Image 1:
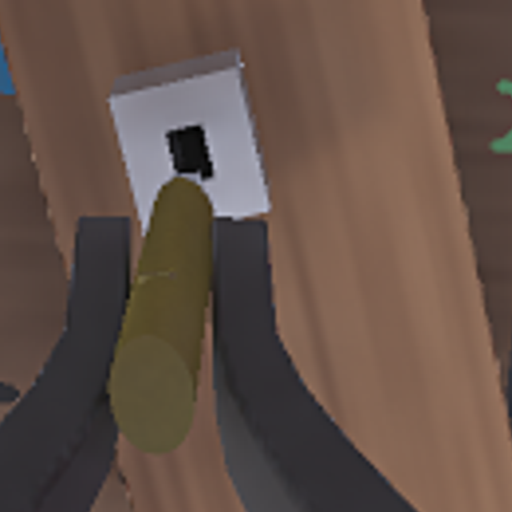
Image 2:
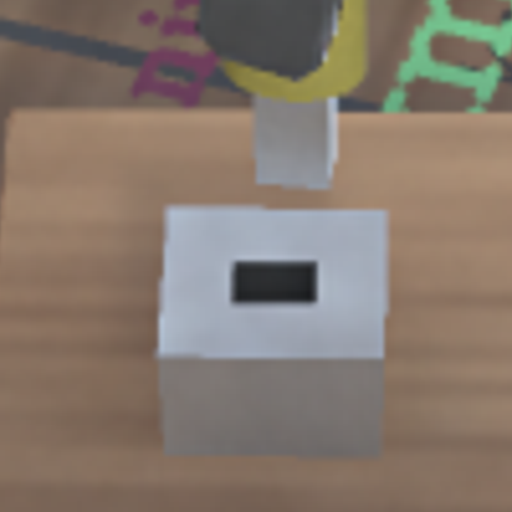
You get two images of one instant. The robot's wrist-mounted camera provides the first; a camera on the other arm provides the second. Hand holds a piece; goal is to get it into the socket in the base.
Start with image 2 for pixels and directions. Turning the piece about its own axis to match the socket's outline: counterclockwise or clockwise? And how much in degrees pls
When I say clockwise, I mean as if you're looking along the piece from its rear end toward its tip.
6° counterclockwise

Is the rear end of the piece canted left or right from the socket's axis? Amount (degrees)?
0°

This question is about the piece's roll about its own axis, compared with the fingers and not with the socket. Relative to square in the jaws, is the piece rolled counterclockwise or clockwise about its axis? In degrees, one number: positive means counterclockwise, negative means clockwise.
8
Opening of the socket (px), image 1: (190, 155)
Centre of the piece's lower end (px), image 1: (189, 197)
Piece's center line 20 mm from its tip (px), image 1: (174, 276)
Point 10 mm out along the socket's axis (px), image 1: (185, 186)
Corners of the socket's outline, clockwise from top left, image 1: (166, 133), (200, 125), (213, 176), (179, 184)
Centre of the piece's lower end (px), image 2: (295, 170)
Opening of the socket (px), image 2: (273, 282)
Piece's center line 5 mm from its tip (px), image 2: (294, 101)
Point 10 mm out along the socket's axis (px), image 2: (271, 150)
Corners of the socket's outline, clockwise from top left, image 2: (234, 261), (314, 262), (313, 302), (232, 301)
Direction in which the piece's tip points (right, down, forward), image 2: [0.05, 0.50, 0.87]
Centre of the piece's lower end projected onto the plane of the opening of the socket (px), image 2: (296, 283)
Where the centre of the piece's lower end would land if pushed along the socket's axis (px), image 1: (193, 169)

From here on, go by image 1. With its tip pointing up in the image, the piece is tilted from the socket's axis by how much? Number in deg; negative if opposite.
0
